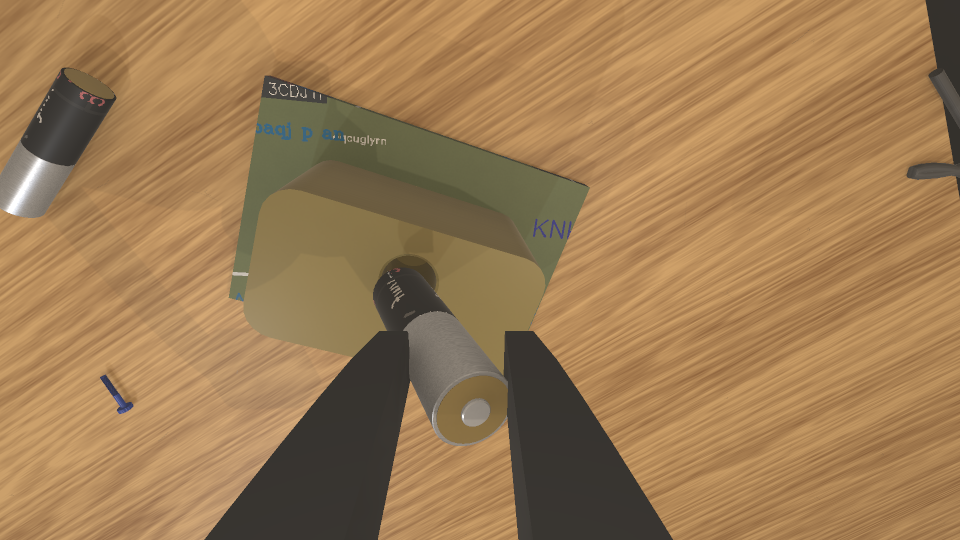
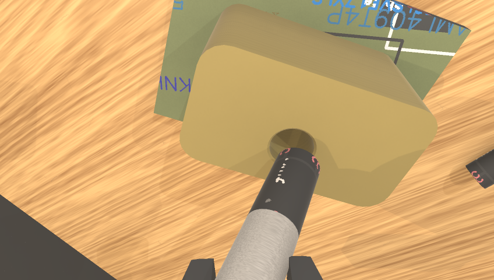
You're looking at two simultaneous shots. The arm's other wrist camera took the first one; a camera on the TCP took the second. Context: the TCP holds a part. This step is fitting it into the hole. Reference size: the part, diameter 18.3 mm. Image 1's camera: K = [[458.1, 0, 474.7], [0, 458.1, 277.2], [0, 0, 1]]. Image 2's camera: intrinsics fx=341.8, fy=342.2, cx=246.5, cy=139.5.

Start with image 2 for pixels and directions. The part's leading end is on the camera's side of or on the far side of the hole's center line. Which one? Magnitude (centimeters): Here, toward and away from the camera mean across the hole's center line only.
Far side, 0.09 cm

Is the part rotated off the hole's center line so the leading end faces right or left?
Right

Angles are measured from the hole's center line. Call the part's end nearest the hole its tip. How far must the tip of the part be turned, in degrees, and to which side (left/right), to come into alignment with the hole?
17 degrees, left
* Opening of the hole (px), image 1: (408,282)
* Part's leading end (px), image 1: (400,293)
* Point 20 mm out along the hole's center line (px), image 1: (405,307)
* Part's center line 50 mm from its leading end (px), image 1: (450,372)
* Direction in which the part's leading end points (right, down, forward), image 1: [-0.38, -0.35, 0.86]
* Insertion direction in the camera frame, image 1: [-0.08, -0.38, 0.92]
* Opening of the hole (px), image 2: (291,148)
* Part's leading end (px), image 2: (297,165)
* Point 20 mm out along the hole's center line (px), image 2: (293,179)
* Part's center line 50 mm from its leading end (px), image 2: (255,266)
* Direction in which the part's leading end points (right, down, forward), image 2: [0.36, -0.55, 0.76]
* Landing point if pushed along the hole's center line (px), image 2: (296,150)
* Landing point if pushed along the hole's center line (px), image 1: (402,280)
